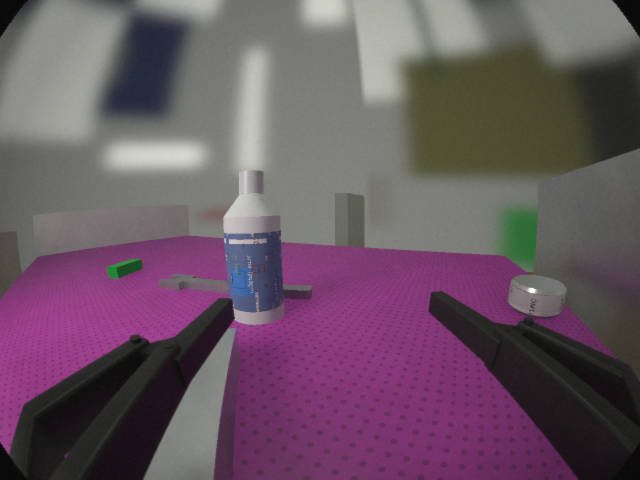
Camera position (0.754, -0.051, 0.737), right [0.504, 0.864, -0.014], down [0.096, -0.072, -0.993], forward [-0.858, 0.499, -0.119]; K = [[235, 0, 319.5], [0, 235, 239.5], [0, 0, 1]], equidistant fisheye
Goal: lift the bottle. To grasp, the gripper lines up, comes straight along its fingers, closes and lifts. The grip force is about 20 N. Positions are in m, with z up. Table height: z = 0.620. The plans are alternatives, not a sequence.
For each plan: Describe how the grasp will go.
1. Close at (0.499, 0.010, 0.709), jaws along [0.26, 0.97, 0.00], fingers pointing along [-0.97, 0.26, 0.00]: It's held firmly, and lifts cleanly.
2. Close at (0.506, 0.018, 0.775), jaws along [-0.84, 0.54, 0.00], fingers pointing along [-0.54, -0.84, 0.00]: A finger catches its edge, and pushes it aside.
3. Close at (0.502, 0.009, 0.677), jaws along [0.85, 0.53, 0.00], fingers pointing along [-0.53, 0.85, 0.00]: It's held firmly, and lifts cleanly.
